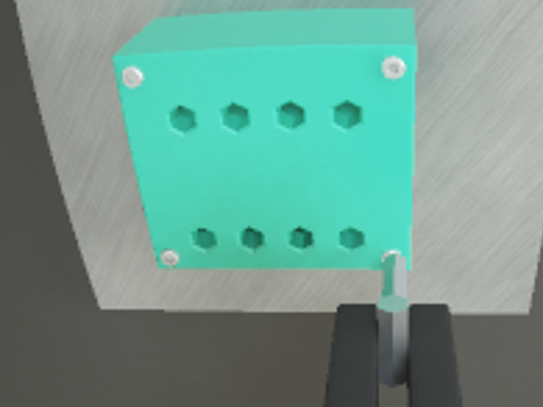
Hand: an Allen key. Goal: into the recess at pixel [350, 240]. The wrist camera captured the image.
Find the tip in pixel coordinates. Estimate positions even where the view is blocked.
(394, 262)
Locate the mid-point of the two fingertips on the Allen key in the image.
(393, 331)
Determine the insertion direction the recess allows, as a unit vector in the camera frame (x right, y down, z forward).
[0.00, -0.62, 0.78]
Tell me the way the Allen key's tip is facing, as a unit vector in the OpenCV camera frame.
[0.00, -0.51, 0.86]
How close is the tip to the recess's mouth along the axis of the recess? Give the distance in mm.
5.7 mm
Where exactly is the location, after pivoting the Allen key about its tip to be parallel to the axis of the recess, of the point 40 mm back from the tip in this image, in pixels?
(394, 367)
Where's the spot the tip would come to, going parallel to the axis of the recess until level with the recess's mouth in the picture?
(394, 250)
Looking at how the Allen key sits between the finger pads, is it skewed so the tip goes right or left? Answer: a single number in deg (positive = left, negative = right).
-0.6
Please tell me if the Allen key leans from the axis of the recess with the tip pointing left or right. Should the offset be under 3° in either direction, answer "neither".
neither
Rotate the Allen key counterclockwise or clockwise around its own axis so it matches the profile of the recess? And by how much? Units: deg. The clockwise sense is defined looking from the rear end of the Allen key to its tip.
Can't tell exactly from this view: somewhere between 14.0° clockwise and 18.0° counterclockwise. I'd look again from closer, or from another side.
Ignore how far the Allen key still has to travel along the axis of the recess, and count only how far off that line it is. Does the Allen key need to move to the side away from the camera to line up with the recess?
No
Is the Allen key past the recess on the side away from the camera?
Yes
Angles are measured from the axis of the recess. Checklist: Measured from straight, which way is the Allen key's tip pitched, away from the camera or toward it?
The tip is pitched 7.9° away from the camera.
